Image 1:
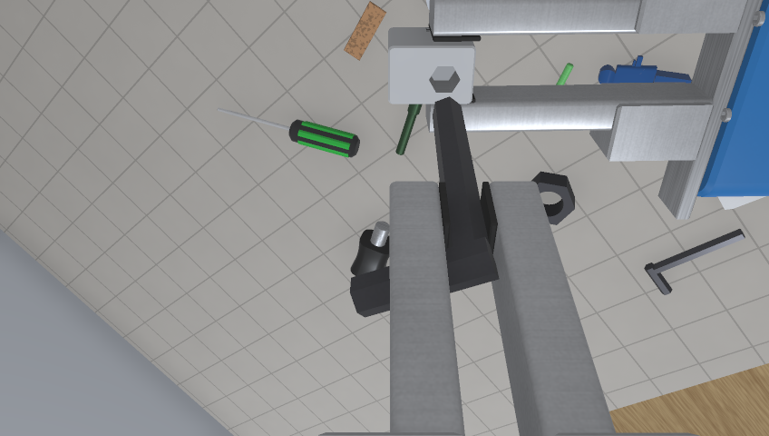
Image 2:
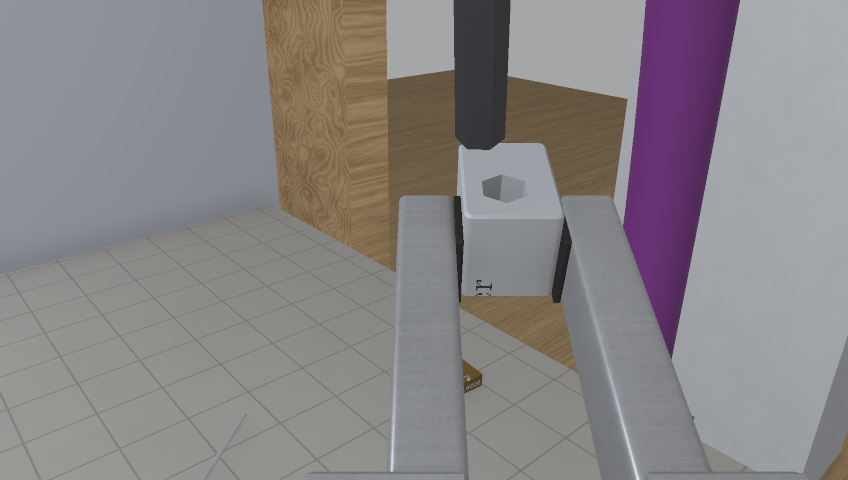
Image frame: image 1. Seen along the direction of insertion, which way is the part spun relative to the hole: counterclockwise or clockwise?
It's spun counterclockwise.
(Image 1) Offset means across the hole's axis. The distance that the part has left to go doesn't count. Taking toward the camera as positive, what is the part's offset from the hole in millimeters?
-5.6 mm
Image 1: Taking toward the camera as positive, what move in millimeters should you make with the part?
5.6 mm
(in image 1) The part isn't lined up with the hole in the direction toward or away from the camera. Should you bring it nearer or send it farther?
Nearer
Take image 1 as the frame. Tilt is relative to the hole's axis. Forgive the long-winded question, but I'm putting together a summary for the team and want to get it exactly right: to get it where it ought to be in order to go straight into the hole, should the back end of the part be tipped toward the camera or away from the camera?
Toward
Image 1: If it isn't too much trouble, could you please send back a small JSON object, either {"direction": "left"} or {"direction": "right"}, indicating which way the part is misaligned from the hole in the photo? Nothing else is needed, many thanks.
{"direction": "left"}
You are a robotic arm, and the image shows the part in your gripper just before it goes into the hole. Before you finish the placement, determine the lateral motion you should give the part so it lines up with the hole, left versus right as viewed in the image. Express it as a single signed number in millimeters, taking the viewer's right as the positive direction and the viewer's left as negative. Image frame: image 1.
+1.4 mm
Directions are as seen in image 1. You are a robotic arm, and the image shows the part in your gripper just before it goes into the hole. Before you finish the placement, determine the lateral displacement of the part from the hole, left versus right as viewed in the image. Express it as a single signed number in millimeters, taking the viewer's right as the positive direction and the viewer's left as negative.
-1.4 mm
